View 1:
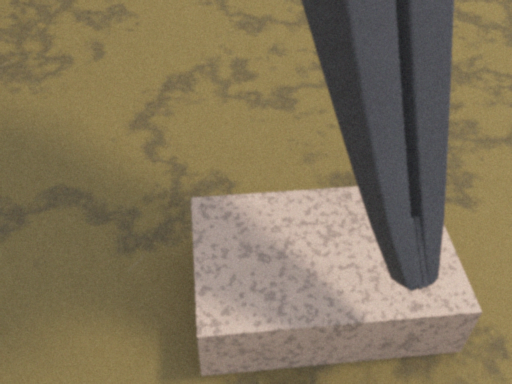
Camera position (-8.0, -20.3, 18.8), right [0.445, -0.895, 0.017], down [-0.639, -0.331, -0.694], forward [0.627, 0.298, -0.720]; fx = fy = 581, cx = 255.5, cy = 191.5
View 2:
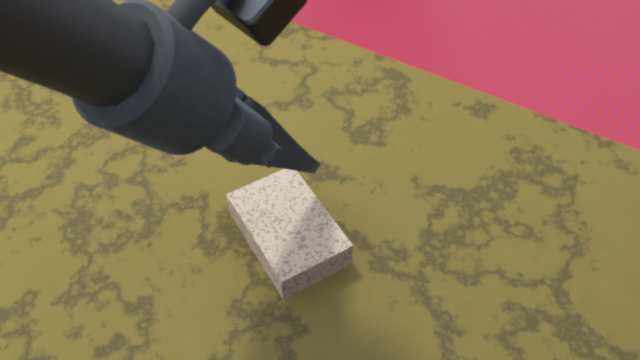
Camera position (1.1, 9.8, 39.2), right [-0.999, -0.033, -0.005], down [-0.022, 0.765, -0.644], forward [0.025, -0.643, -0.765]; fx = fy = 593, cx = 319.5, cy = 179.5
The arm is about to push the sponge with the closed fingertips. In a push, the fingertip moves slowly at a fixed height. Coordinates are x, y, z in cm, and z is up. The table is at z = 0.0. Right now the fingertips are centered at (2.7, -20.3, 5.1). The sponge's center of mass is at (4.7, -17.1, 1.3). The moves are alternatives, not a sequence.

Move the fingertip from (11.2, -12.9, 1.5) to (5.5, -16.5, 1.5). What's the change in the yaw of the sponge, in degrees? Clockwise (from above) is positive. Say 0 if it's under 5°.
0

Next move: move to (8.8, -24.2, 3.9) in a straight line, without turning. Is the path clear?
Yes

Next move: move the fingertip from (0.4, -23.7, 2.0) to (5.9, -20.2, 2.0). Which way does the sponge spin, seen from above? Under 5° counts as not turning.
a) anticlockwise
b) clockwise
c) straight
a

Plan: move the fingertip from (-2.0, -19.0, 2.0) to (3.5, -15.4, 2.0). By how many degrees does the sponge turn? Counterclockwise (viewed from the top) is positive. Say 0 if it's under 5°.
-30

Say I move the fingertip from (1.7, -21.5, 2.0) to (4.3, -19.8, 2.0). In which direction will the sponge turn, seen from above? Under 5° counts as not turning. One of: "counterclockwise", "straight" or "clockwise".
counterclockwise

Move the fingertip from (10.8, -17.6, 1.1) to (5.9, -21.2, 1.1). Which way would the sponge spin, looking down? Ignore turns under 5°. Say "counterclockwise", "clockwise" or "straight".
clockwise

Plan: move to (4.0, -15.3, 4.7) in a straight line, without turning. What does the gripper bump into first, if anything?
Nothing

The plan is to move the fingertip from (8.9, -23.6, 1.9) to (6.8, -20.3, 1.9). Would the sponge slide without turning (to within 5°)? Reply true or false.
true

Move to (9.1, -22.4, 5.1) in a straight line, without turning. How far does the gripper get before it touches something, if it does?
All the way
